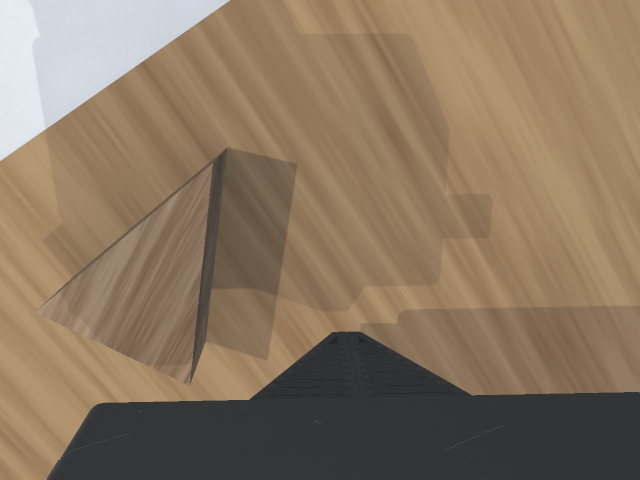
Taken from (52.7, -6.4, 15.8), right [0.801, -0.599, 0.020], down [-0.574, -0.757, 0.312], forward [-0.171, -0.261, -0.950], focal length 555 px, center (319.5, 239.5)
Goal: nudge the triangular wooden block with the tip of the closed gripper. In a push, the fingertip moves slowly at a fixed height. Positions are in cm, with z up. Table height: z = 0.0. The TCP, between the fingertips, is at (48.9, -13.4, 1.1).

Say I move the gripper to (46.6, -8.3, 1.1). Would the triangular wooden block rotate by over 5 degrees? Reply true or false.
true

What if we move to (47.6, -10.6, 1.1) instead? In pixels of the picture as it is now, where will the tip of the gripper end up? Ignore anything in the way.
(253, 291)

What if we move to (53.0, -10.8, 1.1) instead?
(415, 187)
